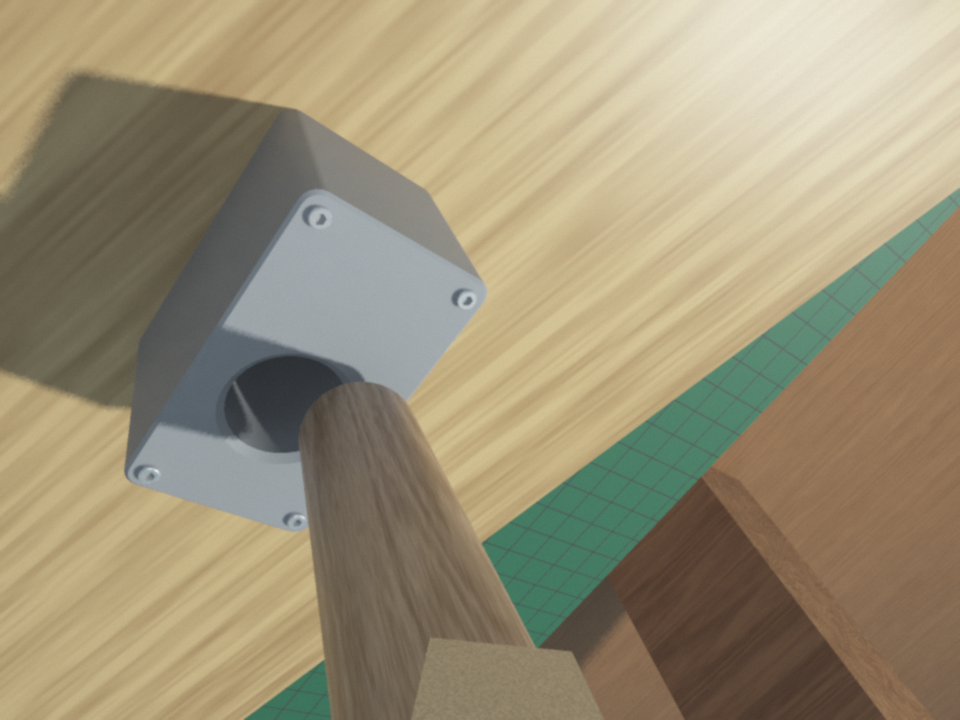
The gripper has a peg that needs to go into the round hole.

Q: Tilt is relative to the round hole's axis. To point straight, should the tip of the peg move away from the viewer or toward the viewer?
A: toward

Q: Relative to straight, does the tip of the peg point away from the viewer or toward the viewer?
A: away

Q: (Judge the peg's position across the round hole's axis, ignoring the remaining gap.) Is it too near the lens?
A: No

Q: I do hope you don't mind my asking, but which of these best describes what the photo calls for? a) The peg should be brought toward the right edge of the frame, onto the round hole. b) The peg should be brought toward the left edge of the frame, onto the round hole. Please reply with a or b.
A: b

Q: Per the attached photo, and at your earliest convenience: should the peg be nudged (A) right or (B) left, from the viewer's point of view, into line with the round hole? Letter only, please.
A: B

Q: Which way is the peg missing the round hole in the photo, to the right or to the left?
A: It's missing it to the right.
